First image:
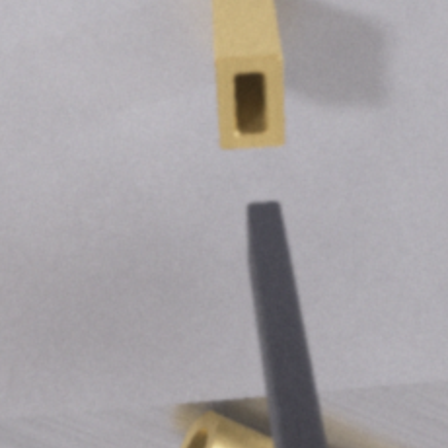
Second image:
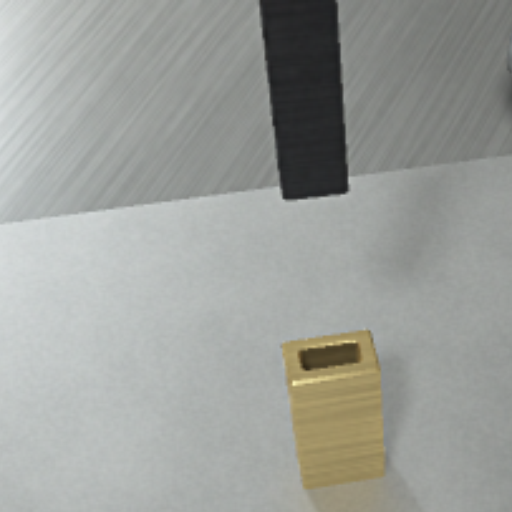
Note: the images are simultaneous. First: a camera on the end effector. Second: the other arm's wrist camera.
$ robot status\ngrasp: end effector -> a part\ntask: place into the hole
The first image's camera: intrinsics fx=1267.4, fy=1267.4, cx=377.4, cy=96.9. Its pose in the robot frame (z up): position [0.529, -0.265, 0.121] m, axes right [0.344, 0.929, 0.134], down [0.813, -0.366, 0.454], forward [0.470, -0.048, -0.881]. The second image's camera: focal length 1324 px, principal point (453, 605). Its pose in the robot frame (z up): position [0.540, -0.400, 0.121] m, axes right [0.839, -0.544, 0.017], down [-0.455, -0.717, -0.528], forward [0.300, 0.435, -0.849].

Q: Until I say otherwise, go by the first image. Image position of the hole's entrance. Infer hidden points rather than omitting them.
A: (250, 104)

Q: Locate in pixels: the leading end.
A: (263, 233)

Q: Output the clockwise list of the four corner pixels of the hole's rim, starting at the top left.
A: (232, 74), (266, 72), (268, 134), (236, 136)

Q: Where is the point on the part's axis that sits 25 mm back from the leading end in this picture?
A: (291, 396)

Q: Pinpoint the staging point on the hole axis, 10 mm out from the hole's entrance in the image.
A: (254, 144)

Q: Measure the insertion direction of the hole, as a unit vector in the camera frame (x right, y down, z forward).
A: [-0.13, -0.45, 0.88]

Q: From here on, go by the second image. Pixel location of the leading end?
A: (314, 190)

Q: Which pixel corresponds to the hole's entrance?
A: (330, 355)

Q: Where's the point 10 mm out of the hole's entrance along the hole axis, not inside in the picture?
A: (325, 302)

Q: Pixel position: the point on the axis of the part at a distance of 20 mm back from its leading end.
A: (300, 36)

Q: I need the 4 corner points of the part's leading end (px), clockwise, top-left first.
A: (279, 184), (345, 176), (350, 195), (283, 203)

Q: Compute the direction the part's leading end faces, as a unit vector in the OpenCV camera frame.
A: [-0.01, 0.56, 0.83]

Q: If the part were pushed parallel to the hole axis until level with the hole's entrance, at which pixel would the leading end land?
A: (329, 355)

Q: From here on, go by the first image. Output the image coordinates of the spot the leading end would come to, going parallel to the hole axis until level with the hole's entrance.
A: (251, 103)

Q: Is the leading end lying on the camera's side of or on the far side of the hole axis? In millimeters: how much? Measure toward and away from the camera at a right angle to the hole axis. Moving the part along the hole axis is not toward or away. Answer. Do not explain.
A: camera's side, 0.1 mm

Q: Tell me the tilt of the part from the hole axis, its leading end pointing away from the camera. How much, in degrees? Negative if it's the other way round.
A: 0

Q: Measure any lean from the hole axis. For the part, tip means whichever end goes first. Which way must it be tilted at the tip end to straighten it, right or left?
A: right

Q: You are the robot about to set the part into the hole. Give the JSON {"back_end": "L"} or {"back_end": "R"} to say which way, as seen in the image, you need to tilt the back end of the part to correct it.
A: {"back_end": "L"}
